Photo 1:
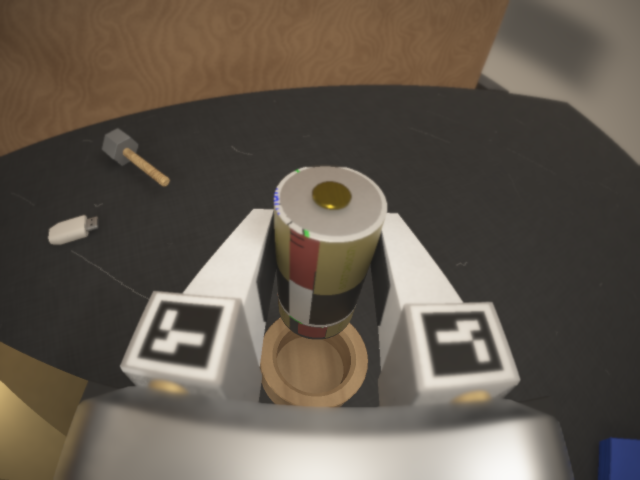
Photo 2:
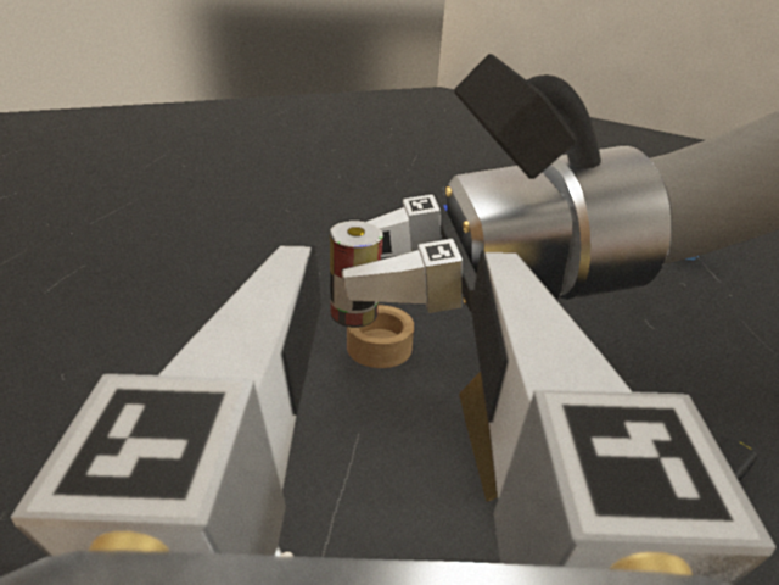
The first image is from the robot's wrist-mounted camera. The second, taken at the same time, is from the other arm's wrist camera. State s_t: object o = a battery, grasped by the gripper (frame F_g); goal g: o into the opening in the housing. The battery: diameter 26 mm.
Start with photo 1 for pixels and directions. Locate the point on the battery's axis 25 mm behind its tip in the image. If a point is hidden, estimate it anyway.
(322, 263)

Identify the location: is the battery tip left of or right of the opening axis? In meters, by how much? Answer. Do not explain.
0.0056 m left

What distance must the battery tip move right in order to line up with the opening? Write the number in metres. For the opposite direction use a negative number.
0.0056

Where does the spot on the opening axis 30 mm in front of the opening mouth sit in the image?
(331, 317)

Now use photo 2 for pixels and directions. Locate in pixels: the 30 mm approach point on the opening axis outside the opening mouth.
(383, 276)

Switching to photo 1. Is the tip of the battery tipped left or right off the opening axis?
Right

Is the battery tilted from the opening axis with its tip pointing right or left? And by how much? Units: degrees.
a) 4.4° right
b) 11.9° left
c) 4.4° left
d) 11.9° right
a

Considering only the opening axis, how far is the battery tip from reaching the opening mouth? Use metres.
0.0083 m

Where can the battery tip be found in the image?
(315, 305)

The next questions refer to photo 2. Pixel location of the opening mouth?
(380, 322)

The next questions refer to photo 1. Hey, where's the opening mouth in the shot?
(314, 355)

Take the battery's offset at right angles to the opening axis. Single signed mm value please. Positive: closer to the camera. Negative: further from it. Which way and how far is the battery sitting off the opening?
-14.4

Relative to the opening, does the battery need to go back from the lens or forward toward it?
Forward toward the lens, 14.4 mm.

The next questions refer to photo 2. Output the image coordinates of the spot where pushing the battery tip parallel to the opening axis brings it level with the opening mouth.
(353, 325)

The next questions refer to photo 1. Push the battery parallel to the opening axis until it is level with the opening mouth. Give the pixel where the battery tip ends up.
(312, 316)

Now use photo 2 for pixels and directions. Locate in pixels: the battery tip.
(354, 313)
